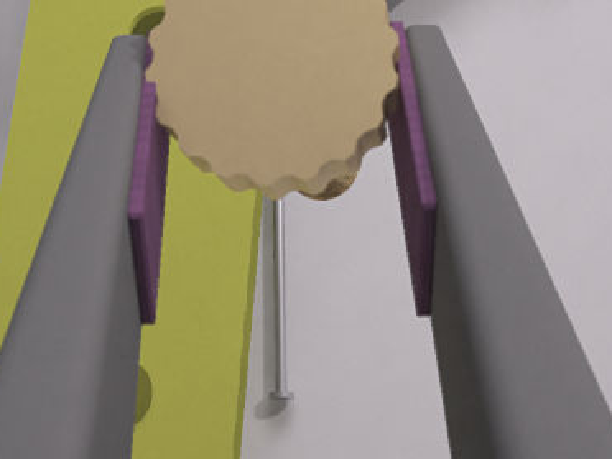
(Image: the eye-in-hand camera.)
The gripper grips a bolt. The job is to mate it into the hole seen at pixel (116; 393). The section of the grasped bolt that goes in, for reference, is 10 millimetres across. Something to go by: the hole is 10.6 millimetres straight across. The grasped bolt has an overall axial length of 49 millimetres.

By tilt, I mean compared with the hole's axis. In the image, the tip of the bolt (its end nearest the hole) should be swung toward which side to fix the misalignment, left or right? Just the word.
left
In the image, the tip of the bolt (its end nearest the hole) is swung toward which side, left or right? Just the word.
right
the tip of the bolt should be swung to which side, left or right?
left
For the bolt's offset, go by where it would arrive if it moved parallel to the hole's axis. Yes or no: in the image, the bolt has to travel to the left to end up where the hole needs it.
Yes
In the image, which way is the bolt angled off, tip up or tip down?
Tip up
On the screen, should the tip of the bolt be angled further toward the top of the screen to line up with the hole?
No
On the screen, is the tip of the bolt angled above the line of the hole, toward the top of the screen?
Yes
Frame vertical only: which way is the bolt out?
Toward the top
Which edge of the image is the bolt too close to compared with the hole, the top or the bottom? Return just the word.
top
